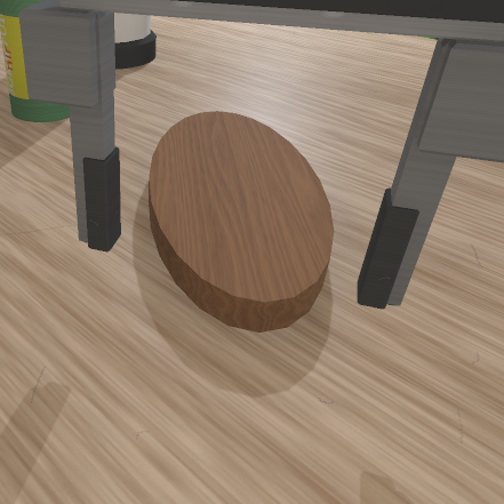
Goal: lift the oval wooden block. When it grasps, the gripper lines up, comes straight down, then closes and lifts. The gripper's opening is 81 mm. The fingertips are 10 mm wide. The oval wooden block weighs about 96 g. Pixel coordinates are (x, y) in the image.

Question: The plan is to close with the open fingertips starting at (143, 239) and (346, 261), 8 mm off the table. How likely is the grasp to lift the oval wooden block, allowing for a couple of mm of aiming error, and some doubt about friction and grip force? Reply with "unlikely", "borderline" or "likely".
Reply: likely
